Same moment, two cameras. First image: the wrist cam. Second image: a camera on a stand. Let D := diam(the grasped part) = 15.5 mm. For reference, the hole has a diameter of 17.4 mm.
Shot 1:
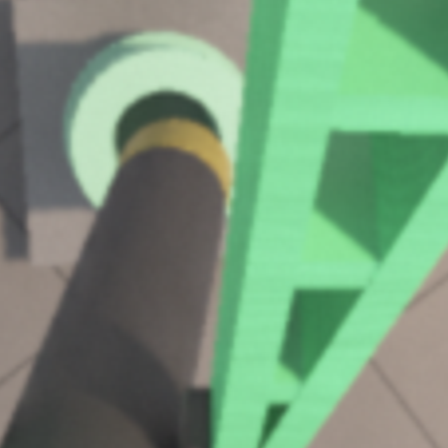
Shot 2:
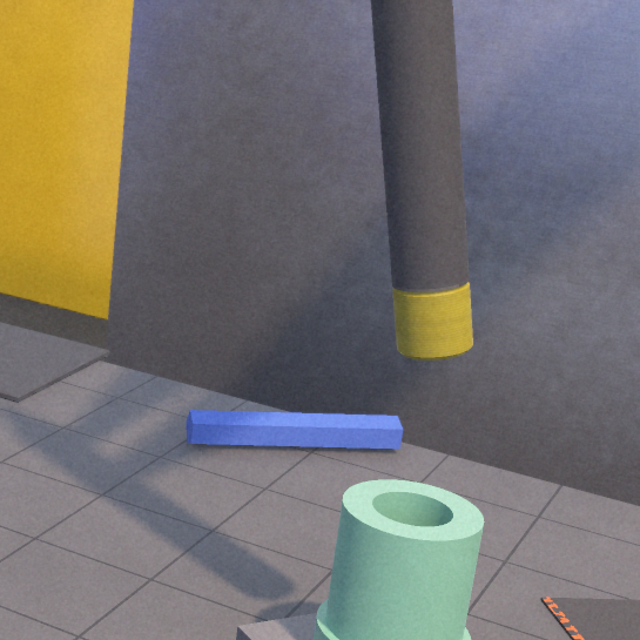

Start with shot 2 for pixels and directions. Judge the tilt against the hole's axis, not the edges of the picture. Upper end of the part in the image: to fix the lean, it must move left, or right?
right

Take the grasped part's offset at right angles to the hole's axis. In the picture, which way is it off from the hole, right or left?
left

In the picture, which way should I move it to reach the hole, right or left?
right
